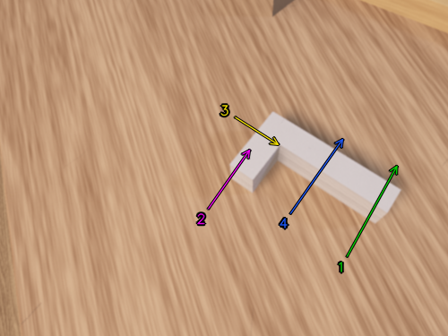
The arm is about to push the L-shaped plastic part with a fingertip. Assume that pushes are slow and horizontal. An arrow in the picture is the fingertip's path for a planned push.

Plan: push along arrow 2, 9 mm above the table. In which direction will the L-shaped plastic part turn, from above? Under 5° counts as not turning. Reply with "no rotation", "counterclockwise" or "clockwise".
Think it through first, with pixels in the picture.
The push goes from (208, 208) to (249, 150).
In the picture, it goes mostly up.
The center of mass is at (306, 165).
The push's line passes left of the center of mass.
Pushing up, left of the center of mass, turns it clockwise.
Answer: clockwise
